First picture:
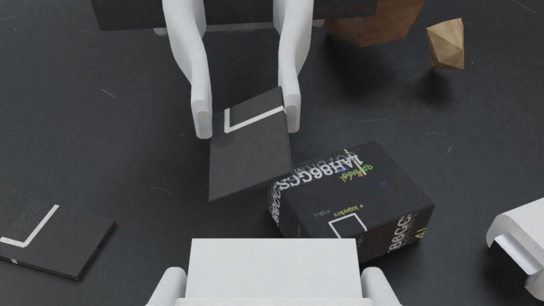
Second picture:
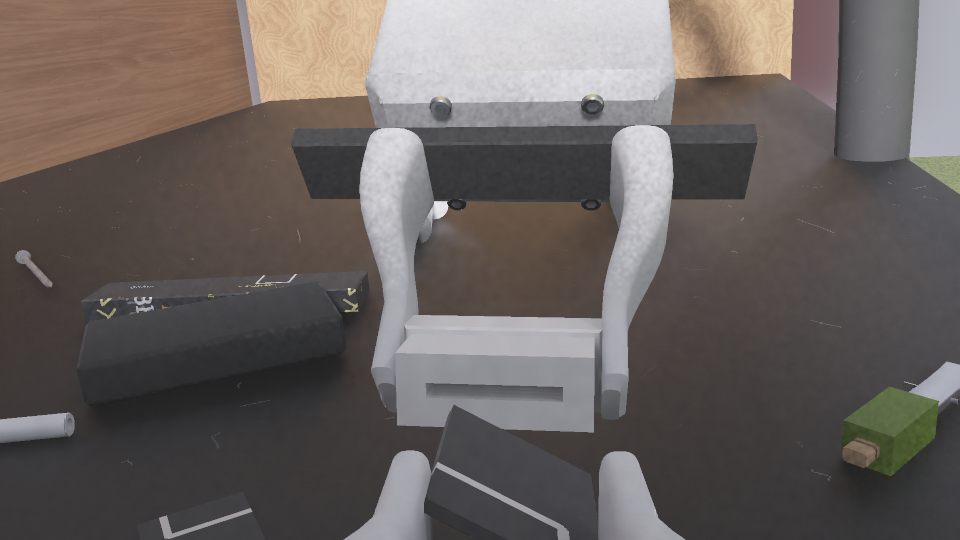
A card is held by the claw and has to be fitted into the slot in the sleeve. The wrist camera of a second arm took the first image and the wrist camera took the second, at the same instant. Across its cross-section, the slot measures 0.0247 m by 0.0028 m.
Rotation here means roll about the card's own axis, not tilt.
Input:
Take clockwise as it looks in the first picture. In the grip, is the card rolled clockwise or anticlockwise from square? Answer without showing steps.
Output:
Anticlockwise
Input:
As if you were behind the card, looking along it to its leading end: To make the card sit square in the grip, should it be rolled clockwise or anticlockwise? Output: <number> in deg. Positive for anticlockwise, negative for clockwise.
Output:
28
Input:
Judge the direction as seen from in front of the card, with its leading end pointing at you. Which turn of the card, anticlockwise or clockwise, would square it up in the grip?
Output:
Clockwise
